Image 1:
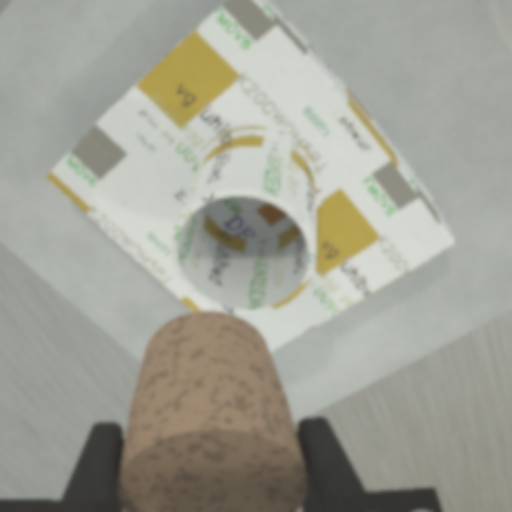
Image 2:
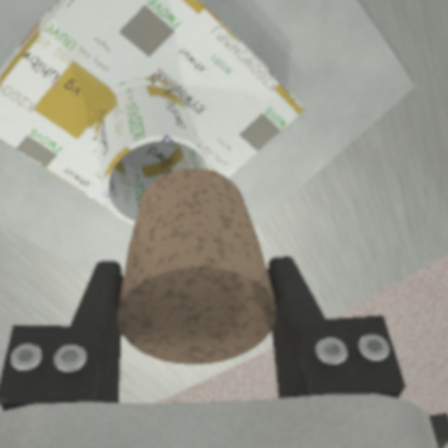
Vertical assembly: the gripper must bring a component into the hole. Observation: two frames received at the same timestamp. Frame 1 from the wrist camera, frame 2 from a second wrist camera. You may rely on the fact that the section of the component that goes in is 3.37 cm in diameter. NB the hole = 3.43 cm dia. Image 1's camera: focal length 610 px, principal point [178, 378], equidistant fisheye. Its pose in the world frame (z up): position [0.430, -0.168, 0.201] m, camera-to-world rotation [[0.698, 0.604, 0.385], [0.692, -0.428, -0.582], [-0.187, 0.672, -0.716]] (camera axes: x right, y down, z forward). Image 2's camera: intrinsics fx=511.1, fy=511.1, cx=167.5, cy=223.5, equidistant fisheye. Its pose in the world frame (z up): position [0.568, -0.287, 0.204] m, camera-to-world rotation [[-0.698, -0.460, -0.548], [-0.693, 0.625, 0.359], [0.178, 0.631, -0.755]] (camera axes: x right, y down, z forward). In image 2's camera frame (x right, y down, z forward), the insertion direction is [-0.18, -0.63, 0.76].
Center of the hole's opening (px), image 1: [242, 255]
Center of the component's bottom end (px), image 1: [206, 362]
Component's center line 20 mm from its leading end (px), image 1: [209, 424]
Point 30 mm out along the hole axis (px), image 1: [228, 326]
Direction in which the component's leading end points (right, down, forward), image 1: [0.00, -0.66, 0.75]
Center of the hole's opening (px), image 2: [159, 184]
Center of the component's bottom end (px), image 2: [192, 210]
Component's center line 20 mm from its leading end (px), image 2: [194, 262]
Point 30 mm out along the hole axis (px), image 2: [176, 244]
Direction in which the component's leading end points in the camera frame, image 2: [0.00, -0.66, 0.75]
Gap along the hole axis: 29.7 mm
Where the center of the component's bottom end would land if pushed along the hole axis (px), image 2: [172, 154]
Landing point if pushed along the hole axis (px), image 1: [223, 290]

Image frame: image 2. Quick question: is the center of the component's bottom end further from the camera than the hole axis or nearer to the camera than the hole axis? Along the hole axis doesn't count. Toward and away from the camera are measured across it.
Nearer

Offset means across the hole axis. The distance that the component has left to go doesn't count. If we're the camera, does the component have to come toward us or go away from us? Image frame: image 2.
away from us

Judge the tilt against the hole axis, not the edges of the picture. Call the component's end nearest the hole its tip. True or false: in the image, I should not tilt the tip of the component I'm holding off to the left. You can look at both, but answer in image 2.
False

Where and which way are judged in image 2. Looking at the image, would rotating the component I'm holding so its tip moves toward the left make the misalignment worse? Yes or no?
No

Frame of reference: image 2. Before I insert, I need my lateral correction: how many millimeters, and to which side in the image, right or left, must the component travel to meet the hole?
7.2 mm, left

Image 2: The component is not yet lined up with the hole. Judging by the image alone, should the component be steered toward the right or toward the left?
Toward the left
